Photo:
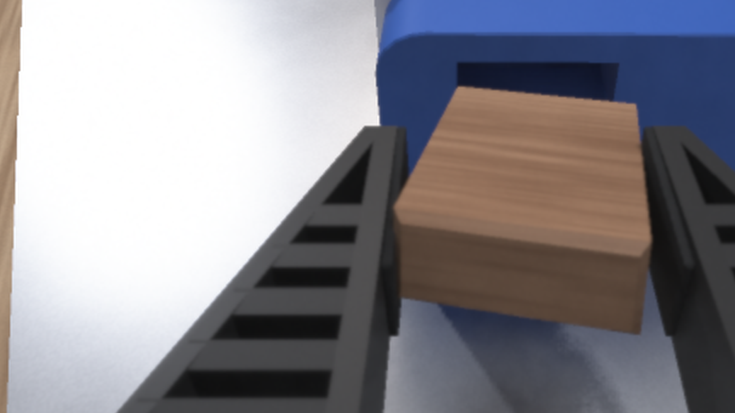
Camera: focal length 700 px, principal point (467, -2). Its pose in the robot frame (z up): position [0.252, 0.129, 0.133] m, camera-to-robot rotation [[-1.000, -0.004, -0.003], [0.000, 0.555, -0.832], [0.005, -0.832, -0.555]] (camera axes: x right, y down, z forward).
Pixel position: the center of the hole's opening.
(536, 88)
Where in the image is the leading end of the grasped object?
(543, 126)
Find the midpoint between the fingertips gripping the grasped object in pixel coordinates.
(522, 161)
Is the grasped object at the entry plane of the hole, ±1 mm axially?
no
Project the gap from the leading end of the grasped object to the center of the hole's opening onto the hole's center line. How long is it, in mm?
14.2 mm
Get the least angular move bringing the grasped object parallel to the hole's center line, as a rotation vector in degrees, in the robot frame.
[-18, 0, 11]
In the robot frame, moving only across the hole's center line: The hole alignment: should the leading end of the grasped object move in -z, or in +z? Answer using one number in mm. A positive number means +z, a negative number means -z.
-4.0
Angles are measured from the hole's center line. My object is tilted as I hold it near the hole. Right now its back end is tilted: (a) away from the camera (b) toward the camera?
b
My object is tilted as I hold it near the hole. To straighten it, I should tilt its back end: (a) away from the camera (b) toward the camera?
a
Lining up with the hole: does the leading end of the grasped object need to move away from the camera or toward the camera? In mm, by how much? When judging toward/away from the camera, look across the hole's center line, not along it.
away, 3.9 mm
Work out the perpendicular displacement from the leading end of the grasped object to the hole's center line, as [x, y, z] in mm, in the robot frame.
[-0.1, 0.0, -4.0]
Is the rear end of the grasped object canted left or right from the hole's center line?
left
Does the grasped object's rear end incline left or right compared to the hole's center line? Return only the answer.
left
